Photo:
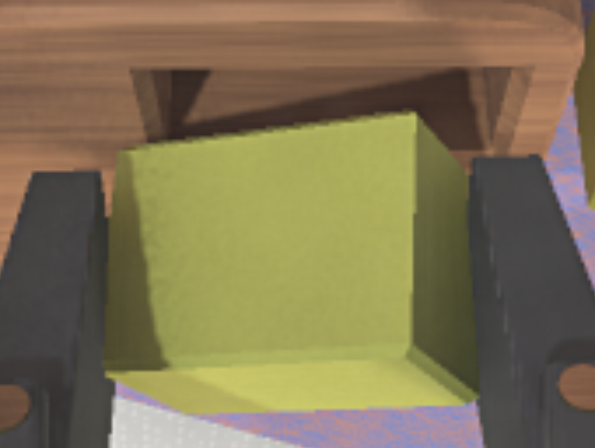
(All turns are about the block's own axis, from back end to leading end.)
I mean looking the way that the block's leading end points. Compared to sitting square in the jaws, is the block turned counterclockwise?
Yes

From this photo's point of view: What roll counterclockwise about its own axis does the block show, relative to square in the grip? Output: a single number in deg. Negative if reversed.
24

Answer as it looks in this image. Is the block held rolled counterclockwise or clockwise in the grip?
Counterclockwise

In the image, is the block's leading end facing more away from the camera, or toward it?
Away
